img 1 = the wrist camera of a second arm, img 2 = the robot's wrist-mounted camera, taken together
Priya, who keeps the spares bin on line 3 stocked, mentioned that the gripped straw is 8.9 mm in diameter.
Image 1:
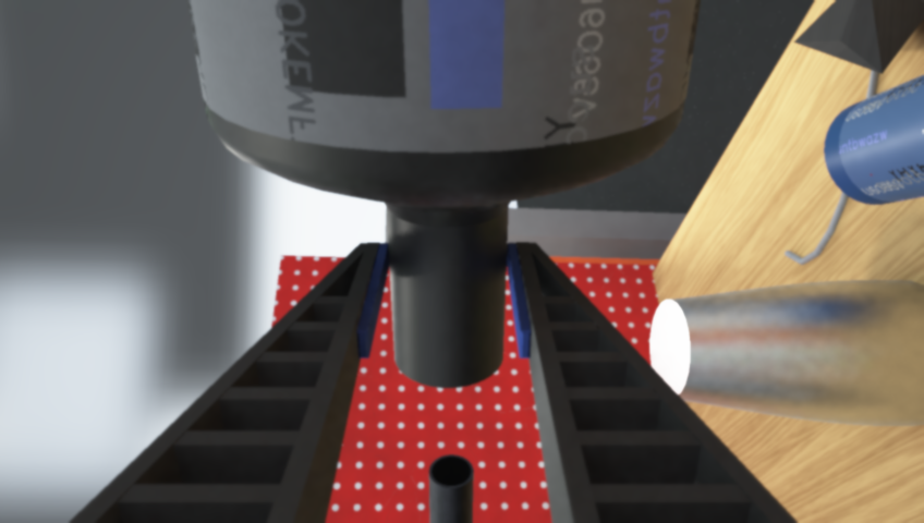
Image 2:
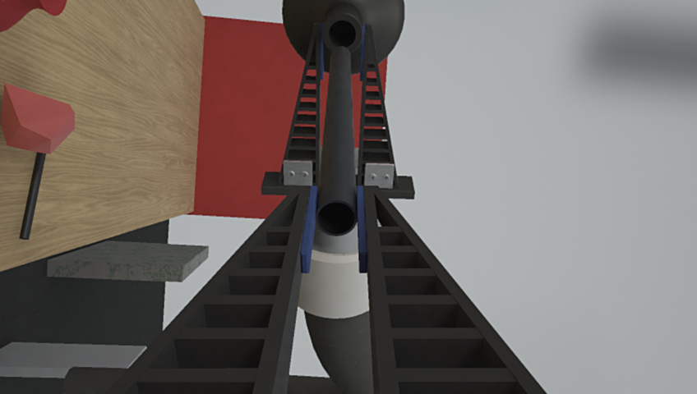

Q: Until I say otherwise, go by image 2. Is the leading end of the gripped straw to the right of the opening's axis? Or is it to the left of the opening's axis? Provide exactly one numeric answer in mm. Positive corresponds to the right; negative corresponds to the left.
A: -0.5

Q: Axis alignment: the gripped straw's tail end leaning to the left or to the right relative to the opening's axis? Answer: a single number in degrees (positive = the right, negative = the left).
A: 1

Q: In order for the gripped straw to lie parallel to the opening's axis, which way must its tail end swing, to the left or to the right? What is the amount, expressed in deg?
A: Left, 1°

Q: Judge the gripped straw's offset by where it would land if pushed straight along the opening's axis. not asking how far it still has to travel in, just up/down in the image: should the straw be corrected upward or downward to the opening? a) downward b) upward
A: b

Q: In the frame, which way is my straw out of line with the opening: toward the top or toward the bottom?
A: bottom

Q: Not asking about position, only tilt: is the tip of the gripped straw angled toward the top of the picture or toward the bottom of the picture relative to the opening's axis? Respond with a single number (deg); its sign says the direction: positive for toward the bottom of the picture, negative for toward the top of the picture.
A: 1
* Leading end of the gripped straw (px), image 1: (451, 470)
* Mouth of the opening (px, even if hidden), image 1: (449, 355)
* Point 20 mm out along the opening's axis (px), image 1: (449, 438)
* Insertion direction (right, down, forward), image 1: [0.00, -0.88, -0.47]
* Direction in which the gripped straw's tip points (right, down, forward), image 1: [0.01, -0.87, -0.49]
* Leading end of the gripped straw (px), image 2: (340, 56)
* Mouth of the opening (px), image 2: (342, 34)
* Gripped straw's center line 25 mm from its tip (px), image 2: (340, 70)
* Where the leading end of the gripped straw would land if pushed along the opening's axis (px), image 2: (341, 43)
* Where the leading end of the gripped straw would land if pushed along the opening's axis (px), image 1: (450, 369)

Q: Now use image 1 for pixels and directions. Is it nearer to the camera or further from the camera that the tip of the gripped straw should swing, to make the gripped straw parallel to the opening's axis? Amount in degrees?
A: Further, 1°
